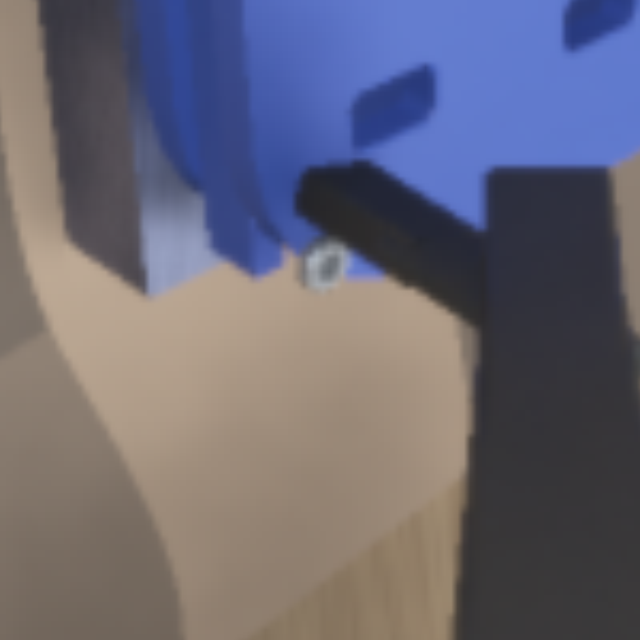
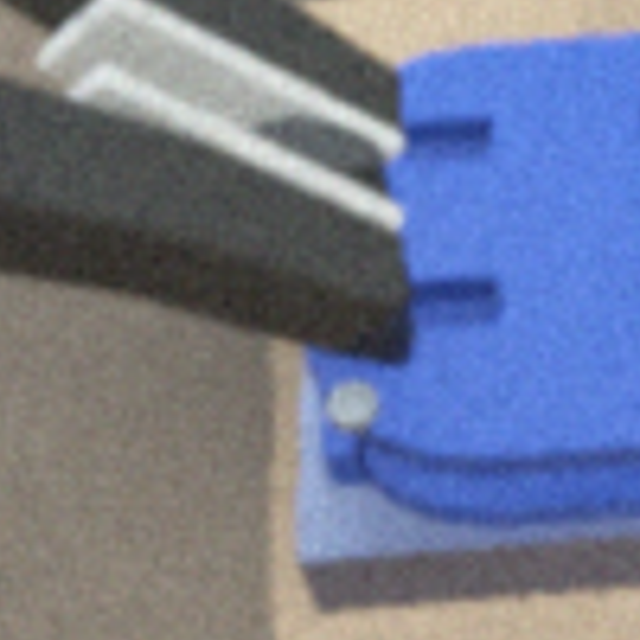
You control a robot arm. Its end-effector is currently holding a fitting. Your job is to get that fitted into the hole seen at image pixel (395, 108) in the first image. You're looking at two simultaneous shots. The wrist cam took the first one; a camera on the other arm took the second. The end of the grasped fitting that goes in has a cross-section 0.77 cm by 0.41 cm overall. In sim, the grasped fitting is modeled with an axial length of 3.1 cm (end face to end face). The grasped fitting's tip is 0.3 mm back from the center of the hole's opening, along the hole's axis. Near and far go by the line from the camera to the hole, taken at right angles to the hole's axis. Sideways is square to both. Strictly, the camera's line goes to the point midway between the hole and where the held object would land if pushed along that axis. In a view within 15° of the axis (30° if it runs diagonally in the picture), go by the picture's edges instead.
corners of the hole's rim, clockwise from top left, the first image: [351, 99], [435, 61], [437, 117], [354, 156]
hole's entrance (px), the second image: [452, 301]
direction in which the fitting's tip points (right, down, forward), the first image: [-0.68, -0.37, 0.63]
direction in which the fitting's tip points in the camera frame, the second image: [0.00, 0.55, 0.84]
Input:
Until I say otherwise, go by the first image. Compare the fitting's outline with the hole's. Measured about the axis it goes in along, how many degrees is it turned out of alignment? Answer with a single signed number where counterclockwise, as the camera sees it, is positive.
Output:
-18 degrees
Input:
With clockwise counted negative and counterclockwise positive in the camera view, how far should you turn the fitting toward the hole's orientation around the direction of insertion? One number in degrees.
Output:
+18°
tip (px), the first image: [331, 186]
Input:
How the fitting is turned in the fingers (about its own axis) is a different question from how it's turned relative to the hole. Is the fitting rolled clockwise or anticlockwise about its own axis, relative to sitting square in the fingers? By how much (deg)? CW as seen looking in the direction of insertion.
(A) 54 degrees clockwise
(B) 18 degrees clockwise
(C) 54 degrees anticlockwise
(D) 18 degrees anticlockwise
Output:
B
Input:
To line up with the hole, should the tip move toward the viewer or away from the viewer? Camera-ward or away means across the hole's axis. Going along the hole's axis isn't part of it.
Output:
away
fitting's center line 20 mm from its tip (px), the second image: [339, 223]
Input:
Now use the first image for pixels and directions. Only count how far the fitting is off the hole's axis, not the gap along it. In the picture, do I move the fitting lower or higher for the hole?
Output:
Move it higher in the picture.
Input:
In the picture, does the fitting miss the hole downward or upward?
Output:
It misses downward in the picture.
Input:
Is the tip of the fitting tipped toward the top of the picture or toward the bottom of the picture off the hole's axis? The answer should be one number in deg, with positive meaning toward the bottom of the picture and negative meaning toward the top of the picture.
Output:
-2
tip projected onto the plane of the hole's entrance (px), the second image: [372, 345]
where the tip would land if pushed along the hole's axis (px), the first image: [329, 184]
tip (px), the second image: [372, 343]
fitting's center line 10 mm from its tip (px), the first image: [415, 240]
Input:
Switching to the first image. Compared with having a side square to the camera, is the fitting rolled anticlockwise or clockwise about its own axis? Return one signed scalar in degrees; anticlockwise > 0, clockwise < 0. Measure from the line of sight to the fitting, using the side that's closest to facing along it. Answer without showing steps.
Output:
+29
